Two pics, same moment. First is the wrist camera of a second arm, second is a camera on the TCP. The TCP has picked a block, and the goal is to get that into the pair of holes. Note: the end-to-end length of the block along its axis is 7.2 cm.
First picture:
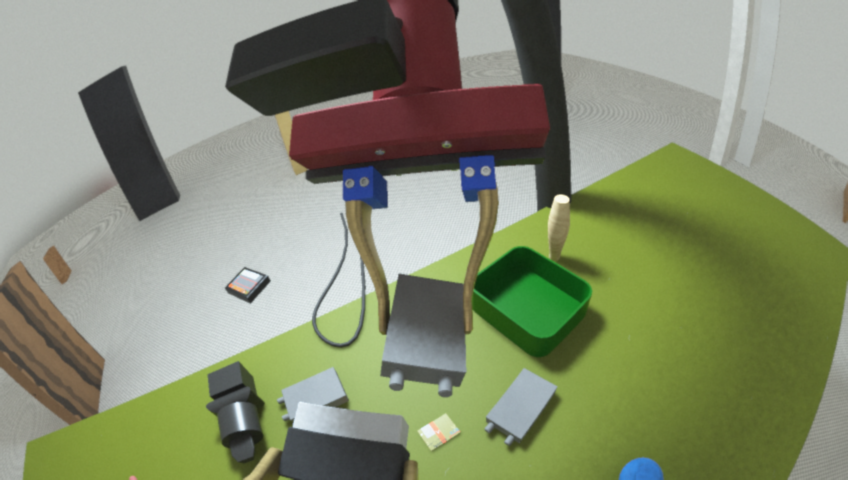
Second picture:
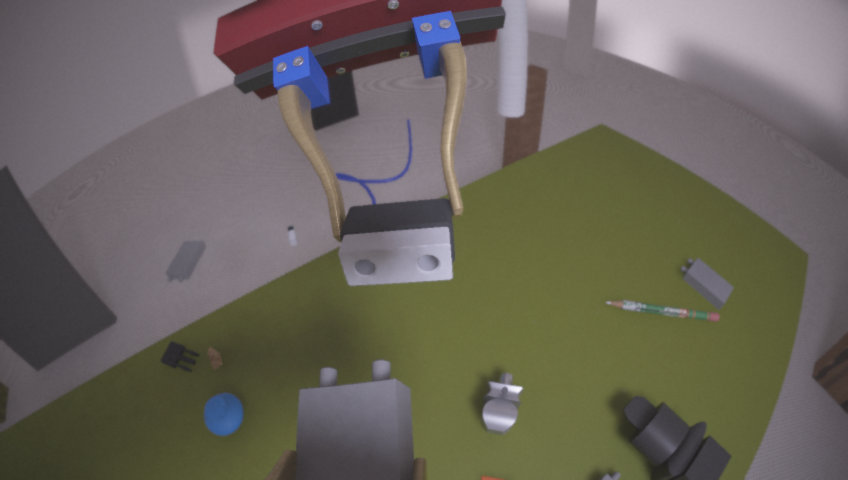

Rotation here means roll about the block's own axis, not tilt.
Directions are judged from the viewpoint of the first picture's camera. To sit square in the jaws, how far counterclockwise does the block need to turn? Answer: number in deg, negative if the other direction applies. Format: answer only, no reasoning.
+17.1
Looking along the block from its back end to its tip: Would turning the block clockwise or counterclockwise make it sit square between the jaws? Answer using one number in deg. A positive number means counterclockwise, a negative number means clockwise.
-17.1
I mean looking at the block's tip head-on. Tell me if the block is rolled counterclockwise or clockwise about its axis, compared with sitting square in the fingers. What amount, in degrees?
clockwise, 17.1 degrees
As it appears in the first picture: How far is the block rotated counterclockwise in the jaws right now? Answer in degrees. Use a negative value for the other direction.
-17.1
